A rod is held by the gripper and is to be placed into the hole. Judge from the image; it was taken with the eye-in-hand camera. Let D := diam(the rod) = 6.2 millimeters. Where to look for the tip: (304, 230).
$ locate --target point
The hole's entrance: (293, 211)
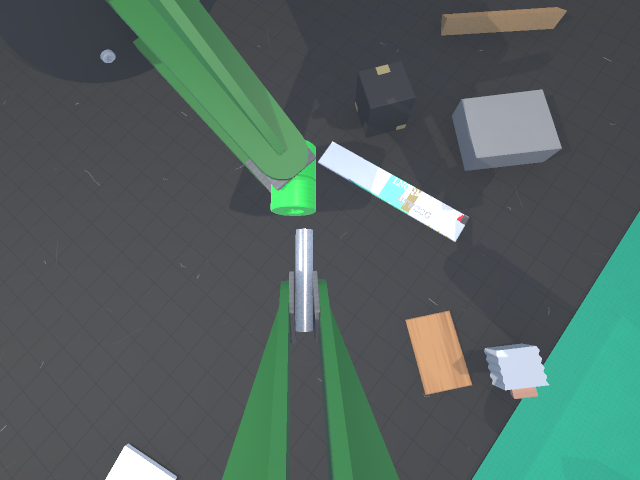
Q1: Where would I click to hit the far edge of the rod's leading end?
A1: (304, 231)

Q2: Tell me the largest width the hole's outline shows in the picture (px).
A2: 18 px

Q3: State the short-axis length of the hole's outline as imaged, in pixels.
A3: 4 px

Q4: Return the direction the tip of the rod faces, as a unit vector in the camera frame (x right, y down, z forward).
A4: [0.00, -0.99, 0.13]

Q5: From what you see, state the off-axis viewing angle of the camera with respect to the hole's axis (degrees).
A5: 77°

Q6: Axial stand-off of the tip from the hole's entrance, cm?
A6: 0.63 cm

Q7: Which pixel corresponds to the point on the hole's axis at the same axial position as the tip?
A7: (293, 228)

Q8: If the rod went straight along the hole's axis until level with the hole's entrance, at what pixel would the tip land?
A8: (304, 213)

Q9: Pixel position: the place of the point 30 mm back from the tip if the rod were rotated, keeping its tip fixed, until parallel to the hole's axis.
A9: (303, 314)
